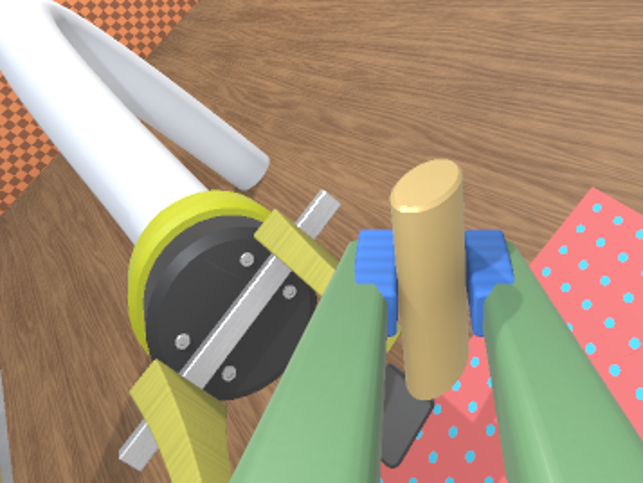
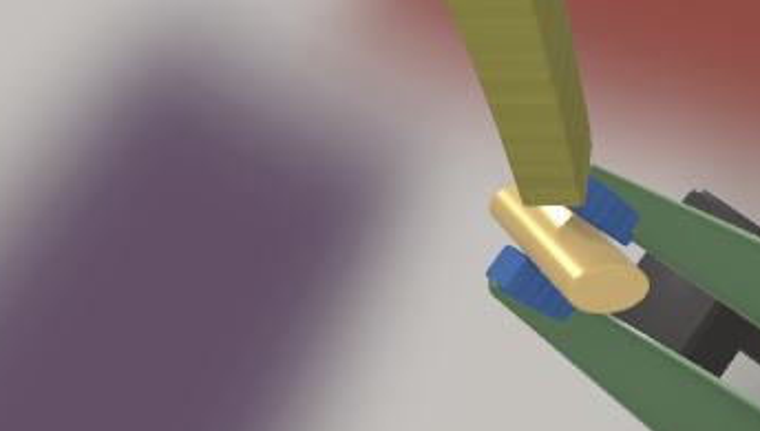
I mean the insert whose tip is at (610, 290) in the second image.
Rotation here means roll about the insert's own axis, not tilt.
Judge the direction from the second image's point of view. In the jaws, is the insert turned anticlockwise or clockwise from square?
anticlockwise
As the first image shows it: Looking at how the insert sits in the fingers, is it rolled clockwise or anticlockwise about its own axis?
clockwise
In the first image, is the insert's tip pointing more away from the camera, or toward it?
away
